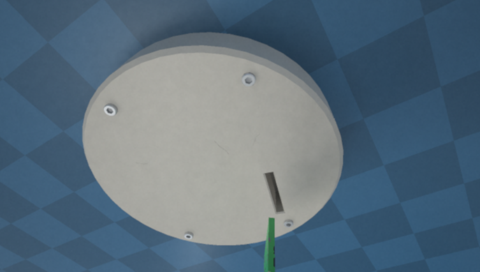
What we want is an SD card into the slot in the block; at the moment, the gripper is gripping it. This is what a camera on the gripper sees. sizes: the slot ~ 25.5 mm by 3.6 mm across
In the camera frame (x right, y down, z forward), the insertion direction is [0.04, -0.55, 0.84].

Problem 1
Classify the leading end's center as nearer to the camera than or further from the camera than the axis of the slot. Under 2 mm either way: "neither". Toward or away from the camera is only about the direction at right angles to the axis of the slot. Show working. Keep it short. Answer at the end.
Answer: Leading end at (269, 238), slot at (275, 194)
Gap along the axis ≈ 18.6 mm
Pushed straight in, it lands at (268, 199)
Its miss has a component of 4.6 px further from the camera
Scale that way ≈ 1.55 px/mm
Offset = 4.6 / 1.55 = 3.0 mm
Answer: Further
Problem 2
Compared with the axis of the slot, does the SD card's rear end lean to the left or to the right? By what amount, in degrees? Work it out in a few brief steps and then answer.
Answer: Leading end at (269, 238)
10 mm back along its center line: (268, 263)
If it were straight, that would be at (269, 264)
The difference has a component of 1.0 px to the left
At about 2.86 px/mm, that's 1.0 / 2.86 = 0.3 mm
Its rear end leans asin(0.3 / 10) = 2° that way, so its leading end points to the right
Answer: 2° left
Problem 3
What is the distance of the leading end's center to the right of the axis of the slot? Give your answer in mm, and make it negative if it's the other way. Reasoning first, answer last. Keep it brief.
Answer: Leading end at (269, 238), slot at (275, 194)
Gap along the axis ≈ 18.6 mm
Pushed straight in, it lands at (268, 199)
Its miss has a component of 7.1 px to the left
Scale that way ≈ 2.29 px/mm
Offset = 7.1 / 2.29 = 3.1 mm
Answer: -3.1
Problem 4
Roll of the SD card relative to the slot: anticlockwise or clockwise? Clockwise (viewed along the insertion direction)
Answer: Clockwise
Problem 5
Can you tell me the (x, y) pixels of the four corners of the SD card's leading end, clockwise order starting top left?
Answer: (268, 217), (274, 217), (269, 256), (264, 256)
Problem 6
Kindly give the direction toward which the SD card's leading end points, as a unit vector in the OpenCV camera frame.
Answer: [0.08, -0.51, 0.85]
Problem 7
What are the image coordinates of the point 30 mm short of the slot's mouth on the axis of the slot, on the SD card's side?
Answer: (278, 263)
